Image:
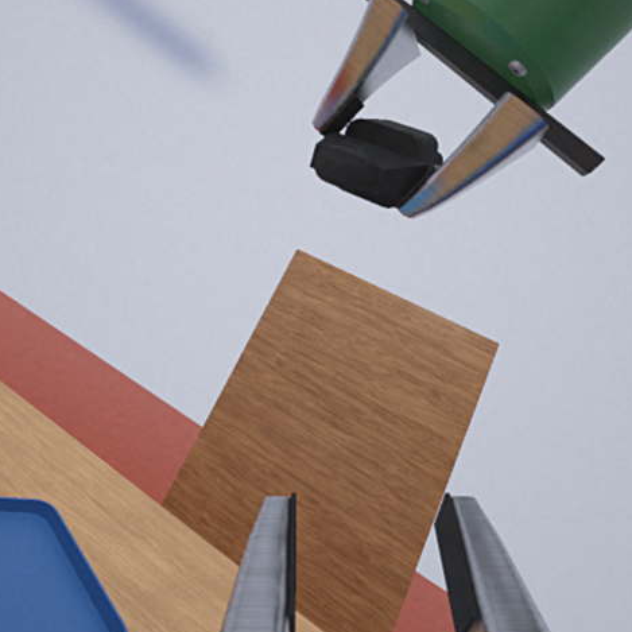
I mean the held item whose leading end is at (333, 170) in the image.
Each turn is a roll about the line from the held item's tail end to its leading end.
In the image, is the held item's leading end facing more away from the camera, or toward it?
Toward
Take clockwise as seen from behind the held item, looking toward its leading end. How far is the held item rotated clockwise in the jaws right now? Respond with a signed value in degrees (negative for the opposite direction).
23
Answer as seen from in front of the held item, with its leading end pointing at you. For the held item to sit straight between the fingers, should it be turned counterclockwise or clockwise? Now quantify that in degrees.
23° clockwise
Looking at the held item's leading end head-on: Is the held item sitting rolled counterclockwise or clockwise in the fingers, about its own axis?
Counterclockwise
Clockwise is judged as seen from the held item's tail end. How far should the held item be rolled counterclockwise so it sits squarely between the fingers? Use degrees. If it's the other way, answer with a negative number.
23
